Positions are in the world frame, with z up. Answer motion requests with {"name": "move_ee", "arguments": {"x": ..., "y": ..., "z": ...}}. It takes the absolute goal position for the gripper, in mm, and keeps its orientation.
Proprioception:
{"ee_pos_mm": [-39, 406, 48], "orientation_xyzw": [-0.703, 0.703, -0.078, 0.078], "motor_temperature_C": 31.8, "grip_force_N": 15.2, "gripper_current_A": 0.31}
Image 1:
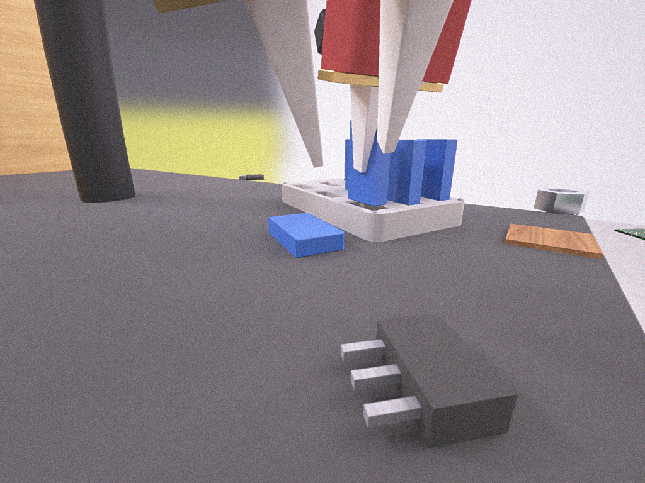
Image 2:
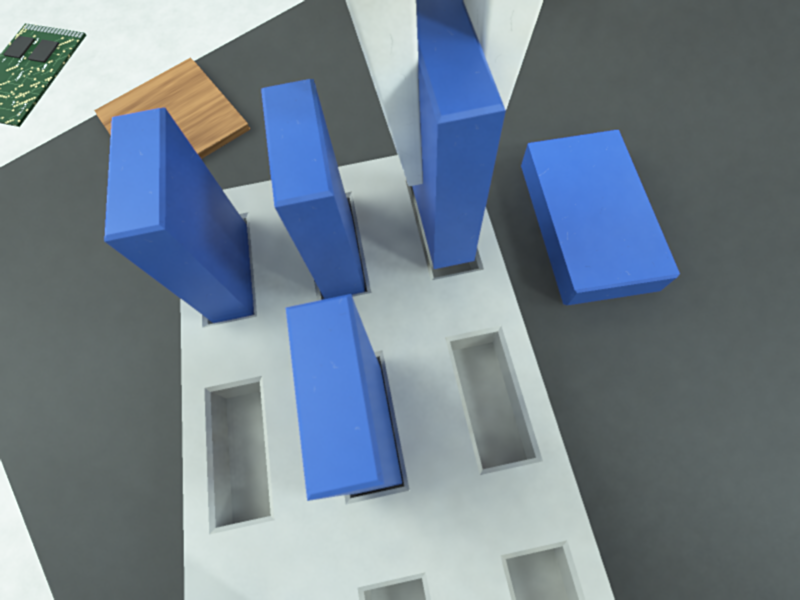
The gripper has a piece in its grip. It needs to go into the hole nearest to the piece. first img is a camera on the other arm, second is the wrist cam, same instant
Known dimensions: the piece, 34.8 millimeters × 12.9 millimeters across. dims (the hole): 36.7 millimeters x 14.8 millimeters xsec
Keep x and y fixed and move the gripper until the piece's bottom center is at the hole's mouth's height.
{"name": "move_ee", "arguments": {"x": -39, "y": 406, "z": 46}}
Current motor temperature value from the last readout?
31.8 C
